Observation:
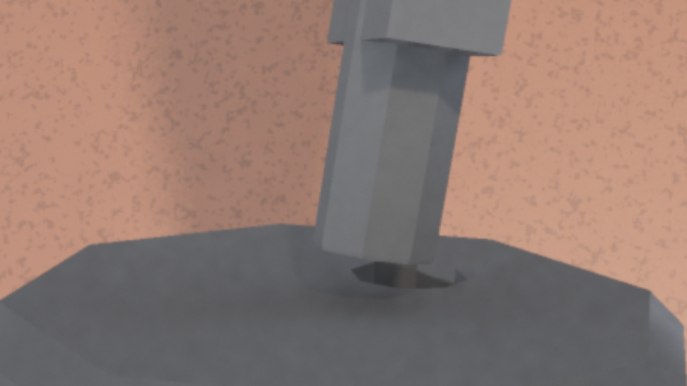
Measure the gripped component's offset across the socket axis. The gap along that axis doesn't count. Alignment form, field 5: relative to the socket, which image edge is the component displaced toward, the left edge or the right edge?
Left edge

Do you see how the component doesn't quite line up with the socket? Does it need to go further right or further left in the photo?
It needs to go further right.

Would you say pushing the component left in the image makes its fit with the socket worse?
Yes

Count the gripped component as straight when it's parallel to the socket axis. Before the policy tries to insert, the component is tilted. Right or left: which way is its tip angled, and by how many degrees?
Left, 6 degrees

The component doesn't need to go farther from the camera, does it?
Yes, it does.

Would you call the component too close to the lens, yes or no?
Yes

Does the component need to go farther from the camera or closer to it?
Farther from the camera, by 8.4 mm.

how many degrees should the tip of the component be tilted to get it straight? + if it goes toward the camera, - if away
-8°
